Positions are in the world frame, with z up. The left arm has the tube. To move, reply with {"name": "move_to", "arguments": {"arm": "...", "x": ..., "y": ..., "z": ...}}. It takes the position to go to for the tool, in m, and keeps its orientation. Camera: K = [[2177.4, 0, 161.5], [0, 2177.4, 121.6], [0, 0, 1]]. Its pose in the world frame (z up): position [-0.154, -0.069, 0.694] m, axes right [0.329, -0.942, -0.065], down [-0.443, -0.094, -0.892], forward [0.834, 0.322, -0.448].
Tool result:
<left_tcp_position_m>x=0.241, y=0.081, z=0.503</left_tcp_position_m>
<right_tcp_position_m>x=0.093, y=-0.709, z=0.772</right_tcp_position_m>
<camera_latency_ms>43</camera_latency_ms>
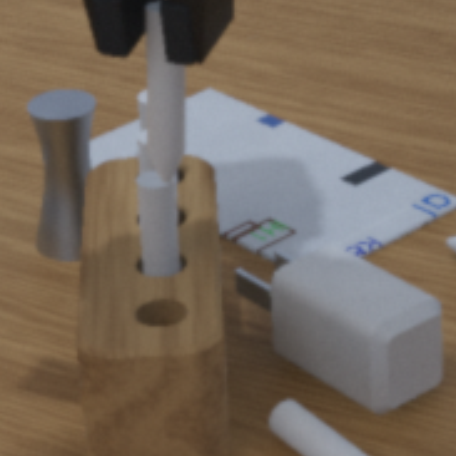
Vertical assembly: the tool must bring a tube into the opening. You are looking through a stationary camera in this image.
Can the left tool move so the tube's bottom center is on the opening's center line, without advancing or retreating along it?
{"name": "move_to", "arguments": {"arm": "left", "x": 0.233, "y": 0.081, "z": 0.503}}

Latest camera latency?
43 ms

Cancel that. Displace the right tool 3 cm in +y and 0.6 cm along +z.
{"name": "move_to", "arguments": {"arm": "right", "x": 0.093, "y": -0.679, "z": 0.778}}
